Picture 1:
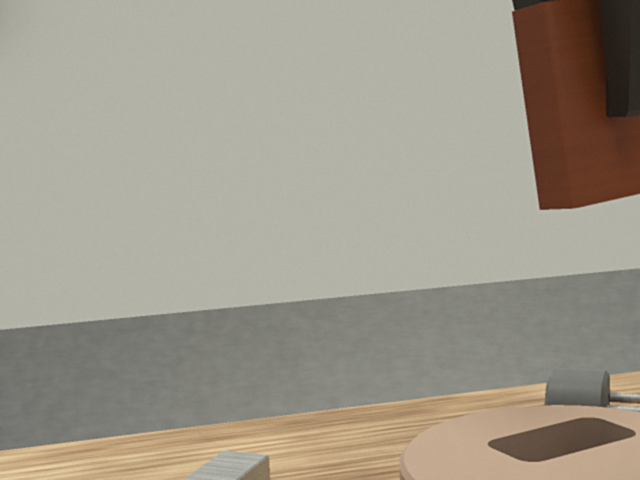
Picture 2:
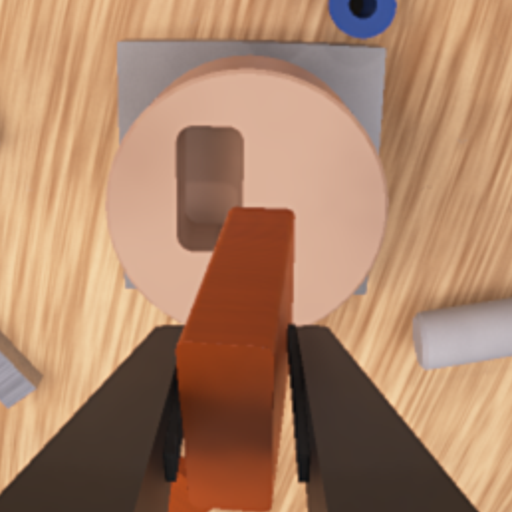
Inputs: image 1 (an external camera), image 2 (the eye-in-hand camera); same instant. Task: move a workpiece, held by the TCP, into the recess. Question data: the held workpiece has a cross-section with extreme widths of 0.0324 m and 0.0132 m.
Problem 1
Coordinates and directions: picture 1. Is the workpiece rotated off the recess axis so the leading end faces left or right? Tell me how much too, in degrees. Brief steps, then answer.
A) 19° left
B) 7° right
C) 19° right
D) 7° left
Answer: Leading end at (604, 198)
30 mm back along its center line: (588, 75)
If it were straight, that would be at (604, 73)
The difference has a component of 16.5 px left
At about 4.29 px/mm, that's 16.5 / 4.29 = 3.8 mm
Its rear end leans asin(3.8 / 30) = 7° that way, so its leading end points right
So: B
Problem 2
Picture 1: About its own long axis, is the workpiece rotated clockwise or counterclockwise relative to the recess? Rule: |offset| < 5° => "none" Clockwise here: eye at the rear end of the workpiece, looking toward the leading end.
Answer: none
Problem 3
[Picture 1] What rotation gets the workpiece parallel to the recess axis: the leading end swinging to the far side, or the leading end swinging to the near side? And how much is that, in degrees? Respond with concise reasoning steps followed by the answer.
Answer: If it were straight, the workpiece would be seen about 83° from end-on
It's seen about 85° from end-on
Its rear end leans 85 - 83 = 2° to the far side, so its leading end points to the near side
So: 2° to the far side
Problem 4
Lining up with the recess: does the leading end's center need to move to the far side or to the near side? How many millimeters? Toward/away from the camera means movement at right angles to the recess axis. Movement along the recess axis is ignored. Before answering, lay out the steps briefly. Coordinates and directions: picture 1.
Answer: Picture 1: leading end at (604, 198), recess at (562, 438)
Picture 2: leading end at (261, 280), recess at (209, 190)
Let g be the gap along the axis, d the offset away from picture 1's camera, and s the offset to the right in picture 1
s ≈ 10.6 mm
In picture 1 it looks 57.9 mm out along the axis: 0.94 g + 0.33 d - 0.01 s = 57.9
In picture 2 it looks 14.5 mm across the axis (right is positive): -0.86 d + 0.51 s = 14.5
Solving: g = 65.4 mm, d = -10.6 mm
So: 10.6 mm to the far side
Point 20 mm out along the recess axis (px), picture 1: (561, 365)
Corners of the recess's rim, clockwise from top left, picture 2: (175, 125), (244, 126), (242, 253), (177, 251)
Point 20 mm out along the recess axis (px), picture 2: (204, 212)
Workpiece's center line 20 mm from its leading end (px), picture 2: (250, 333)
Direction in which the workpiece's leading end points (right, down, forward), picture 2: [0.11, -0.40, 0.91]
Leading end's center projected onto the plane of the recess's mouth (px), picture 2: (259, 190)
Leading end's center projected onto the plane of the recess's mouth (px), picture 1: (604, 453)
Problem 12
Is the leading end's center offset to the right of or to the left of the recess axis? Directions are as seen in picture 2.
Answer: Right
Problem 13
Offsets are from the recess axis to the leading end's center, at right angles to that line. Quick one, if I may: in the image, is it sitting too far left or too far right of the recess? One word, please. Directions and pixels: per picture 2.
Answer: right
